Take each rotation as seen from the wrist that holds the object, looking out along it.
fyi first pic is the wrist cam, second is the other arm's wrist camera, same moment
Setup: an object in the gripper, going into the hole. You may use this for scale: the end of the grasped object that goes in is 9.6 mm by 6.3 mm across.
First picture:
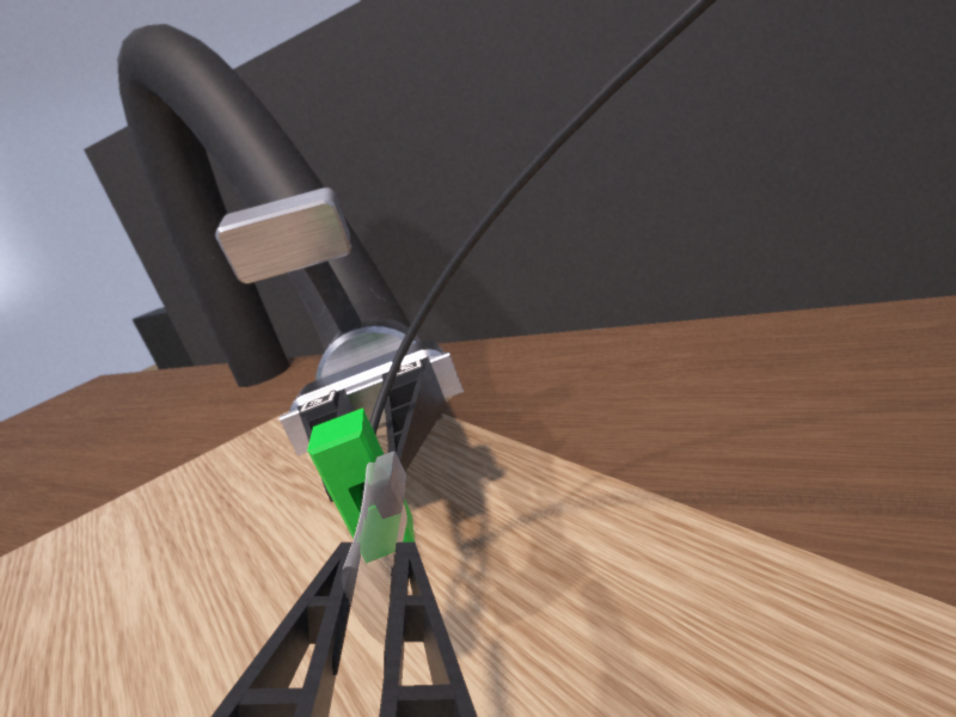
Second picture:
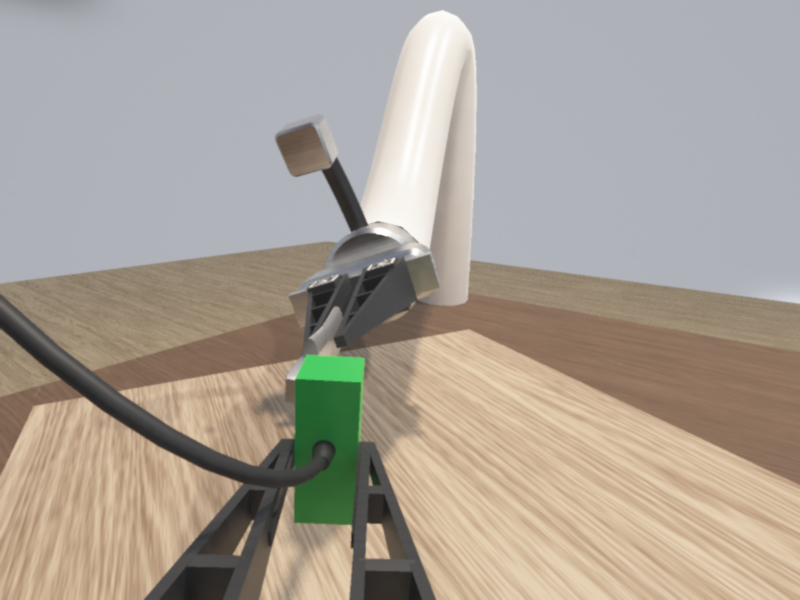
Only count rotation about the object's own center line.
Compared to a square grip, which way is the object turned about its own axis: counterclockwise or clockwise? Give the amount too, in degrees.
Counterclockwise, 23 degrees
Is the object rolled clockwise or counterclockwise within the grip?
Counterclockwise
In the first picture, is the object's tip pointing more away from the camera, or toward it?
Away
